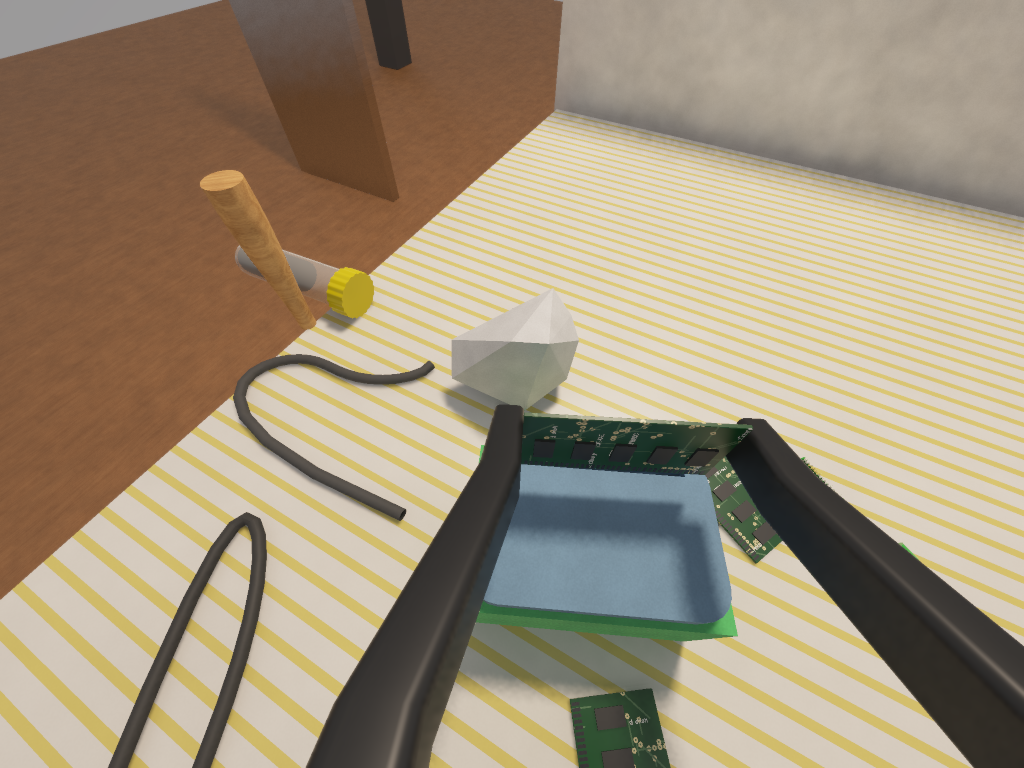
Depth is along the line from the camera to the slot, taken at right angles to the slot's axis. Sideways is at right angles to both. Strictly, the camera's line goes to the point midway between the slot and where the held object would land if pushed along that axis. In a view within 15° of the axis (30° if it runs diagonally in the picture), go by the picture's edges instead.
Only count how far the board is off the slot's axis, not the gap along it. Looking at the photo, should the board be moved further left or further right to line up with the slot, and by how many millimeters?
Further left, 4.4 mm
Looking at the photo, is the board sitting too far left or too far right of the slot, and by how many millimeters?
Too far right, 4.4 mm
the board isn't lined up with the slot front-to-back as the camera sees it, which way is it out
forward, toward the camera
